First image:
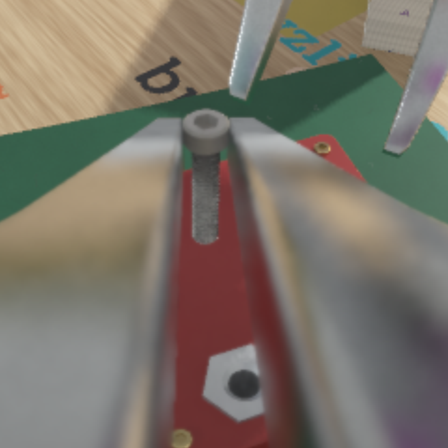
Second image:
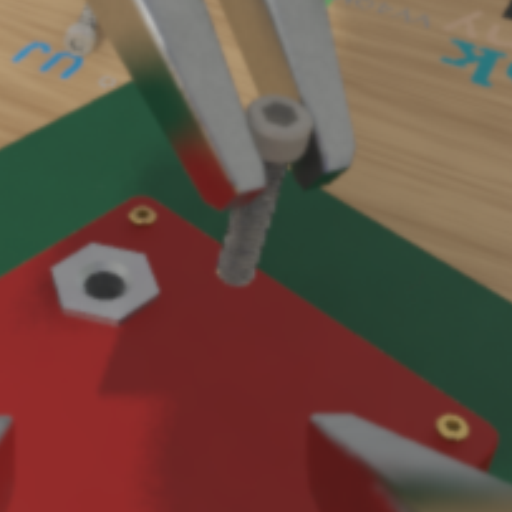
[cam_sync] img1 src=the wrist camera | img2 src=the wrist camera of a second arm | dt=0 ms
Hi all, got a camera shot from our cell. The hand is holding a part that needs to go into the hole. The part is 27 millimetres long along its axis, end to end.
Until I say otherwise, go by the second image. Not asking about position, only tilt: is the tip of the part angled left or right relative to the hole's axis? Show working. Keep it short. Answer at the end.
Tip at (234, 272)
20 mm back along its center line: (266, 160)
If it were straight, that would be at (251, 149)
The difference has a component of 15.3 px right
At about 8.43 px/mm, that's 15.3 / 8.43 = 1.8 mm
Its tail end leans asin(1.8 / 20) = 5° that way, so its tip points left
=> left
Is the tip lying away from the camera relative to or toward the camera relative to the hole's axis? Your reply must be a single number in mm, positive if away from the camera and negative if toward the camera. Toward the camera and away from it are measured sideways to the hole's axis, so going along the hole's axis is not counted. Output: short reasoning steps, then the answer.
The second image: tip at (234, 272), hole at (104, 280)
The first image: tip at (205, 235), hole at (245, 381)
Let g be the gap along the axis, d the offset away from the second image's camera, and s the offset to the right in the second image
s ≈ 18.0 mm
In the second image it looks 1.7 mm out along the axis: 0.72 g + 0.69 d - 0.05 s = 1.7
In the first image it looks 25.6 mm out along the axis: 0.43 g - 0.87 d + 0.25 s = 25.6
Solving: g = 18.2 mm, d = -15.2 mm
=> -15.2
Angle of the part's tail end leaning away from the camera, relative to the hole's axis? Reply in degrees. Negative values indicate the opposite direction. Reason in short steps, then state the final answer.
If it were straight, the part would be seen about 47° from end-on
It's seen about 43° from end-on
Its tail end leans 47 - 43 = 4° toward the camera, so its tip points away from the camera
=> -4
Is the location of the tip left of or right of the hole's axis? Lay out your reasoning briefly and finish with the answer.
Tip at (234, 272), hole at (104, 280)
Gap along the axis ≈ 18.1 mm
Pushed straight in, it lands at (221, 367)
Its miss has a component of 123.9 px right
Scale that way ≈ 6.88 px/mm
Offset = 123.9 / 6.88 = 18.0 mm
=> right
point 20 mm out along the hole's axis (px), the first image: (256, 332)
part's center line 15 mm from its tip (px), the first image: (205, 176)
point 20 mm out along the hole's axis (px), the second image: (109, 175)
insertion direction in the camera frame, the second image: [-0.05, 0.78, 0.62]
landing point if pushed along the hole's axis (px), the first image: (201, 286)
